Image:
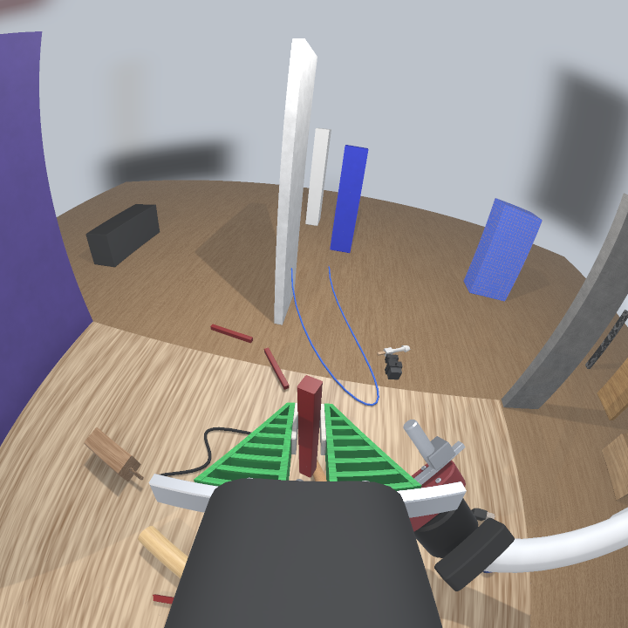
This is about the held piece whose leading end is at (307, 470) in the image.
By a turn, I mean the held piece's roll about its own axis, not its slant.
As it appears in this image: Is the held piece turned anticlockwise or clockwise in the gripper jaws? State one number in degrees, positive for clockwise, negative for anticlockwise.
26.7
